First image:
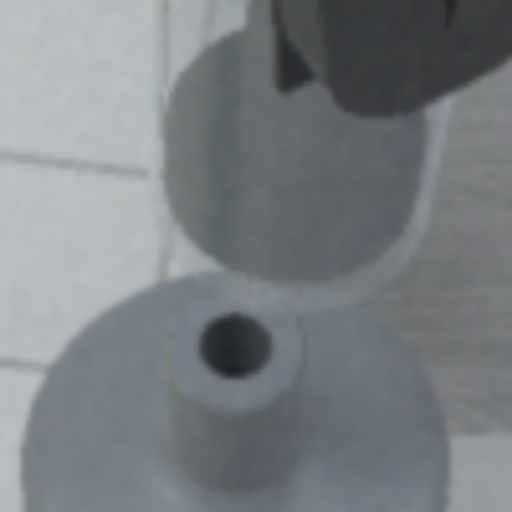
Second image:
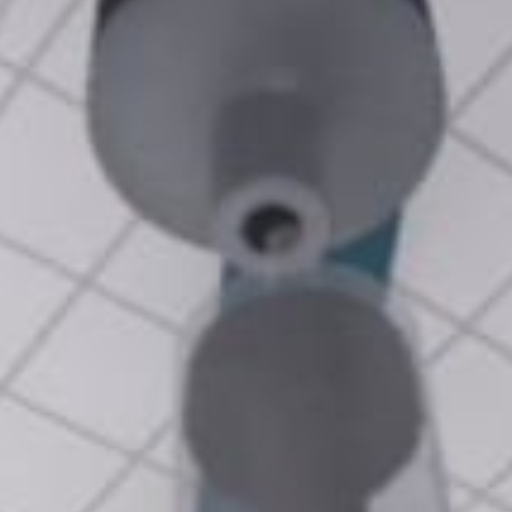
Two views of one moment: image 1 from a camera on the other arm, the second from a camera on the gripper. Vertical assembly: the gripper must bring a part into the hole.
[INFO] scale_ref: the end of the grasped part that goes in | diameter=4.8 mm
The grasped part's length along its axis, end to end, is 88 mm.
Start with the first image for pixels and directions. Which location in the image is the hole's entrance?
(235, 345)

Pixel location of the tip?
(275, 308)

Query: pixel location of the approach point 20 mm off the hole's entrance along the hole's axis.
(234, 221)

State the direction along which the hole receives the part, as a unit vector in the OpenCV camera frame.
[-0.04, 0.53, 0.85]

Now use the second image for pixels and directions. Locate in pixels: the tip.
(288, 241)

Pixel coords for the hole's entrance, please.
(272, 229)

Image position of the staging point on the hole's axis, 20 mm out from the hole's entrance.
(278, 365)

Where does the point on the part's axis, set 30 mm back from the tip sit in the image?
(307, 457)

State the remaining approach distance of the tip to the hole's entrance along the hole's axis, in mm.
6.0 mm

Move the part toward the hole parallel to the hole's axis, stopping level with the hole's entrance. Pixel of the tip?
(285, 204)

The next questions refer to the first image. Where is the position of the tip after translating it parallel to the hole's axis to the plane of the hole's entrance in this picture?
(274, 343)

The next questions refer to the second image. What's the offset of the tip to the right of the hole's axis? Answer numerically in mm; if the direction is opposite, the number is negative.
1.4

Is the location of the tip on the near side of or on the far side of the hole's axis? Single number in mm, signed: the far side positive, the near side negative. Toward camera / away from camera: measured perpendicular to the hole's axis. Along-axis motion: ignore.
-2.9

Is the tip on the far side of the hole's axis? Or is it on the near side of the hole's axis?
Near side

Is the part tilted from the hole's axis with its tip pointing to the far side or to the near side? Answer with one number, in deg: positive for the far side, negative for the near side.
2.3

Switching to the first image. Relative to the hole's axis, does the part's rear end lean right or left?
Right

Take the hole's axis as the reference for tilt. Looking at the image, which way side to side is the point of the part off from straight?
Left

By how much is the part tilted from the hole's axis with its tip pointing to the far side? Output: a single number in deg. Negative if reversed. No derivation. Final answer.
-0.3

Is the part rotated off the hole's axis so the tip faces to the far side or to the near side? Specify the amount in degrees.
Near side, 0.3 deg
